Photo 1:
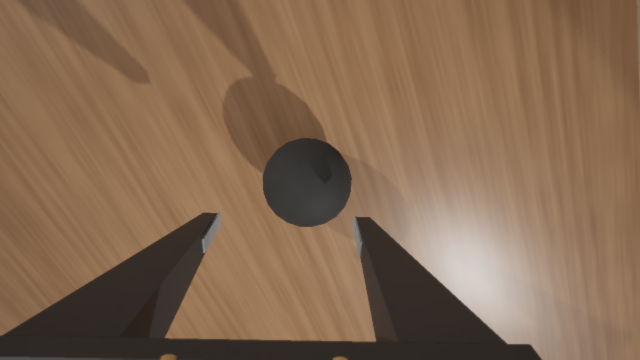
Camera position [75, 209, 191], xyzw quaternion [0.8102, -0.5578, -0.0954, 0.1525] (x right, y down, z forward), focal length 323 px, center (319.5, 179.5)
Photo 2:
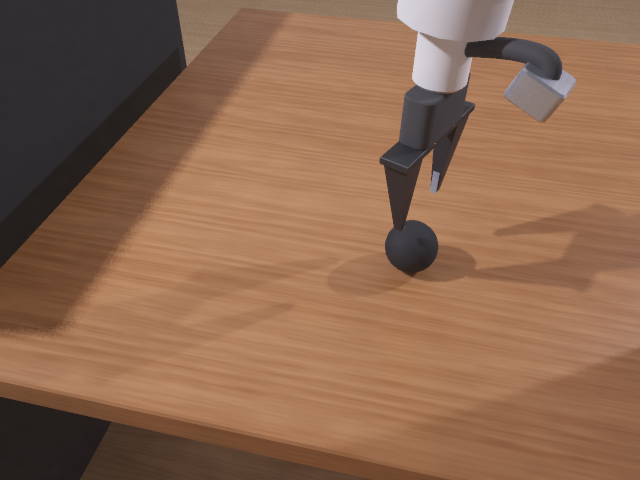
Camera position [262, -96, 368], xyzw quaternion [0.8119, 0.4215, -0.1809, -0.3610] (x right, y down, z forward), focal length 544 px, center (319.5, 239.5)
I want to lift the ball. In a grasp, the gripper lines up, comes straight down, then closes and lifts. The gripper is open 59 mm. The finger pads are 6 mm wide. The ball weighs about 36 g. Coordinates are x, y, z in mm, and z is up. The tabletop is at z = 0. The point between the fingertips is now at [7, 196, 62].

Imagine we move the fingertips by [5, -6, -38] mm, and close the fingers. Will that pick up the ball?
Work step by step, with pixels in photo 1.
Open fingertips: [252, 181] and [359, 184]
Their height above the table: 24 mm
Way in: clear.
The fingers overlap it by 25 mm from their tips.
Width at the pads: 47 mm
Once gripped, the pads press on it head-on.
Weight: about 36 g
Center of mass: [307, 182], 1 mm horizontally from the middle of where it's gripped
The pads can hold that.
Answer: Yes.
